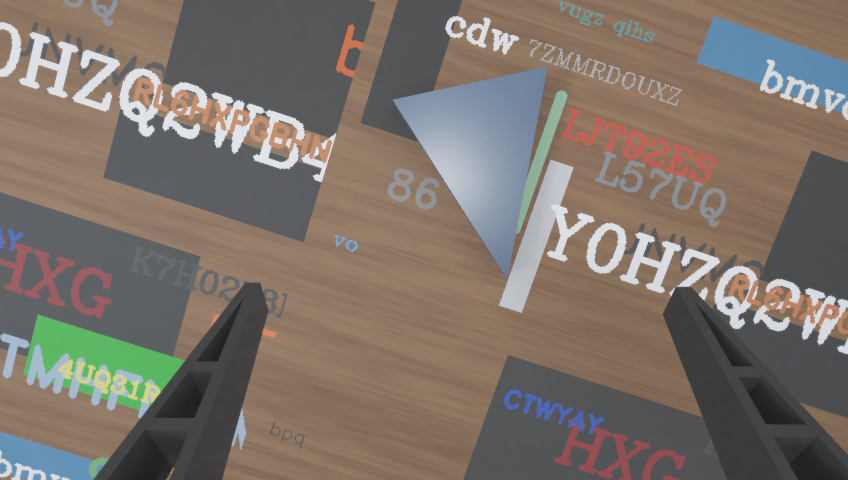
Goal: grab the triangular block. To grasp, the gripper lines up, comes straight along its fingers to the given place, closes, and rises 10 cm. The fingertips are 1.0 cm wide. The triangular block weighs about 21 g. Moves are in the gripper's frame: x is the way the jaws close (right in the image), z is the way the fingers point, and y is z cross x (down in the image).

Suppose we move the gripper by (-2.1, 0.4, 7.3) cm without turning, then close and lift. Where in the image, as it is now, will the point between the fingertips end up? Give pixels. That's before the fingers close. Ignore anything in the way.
(397, 154)

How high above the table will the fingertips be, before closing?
0.5 cm

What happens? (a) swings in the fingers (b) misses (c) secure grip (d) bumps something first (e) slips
c

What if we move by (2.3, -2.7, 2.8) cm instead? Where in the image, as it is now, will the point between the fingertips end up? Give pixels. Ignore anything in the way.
(558, 148)

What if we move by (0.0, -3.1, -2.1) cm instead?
(482, 269)
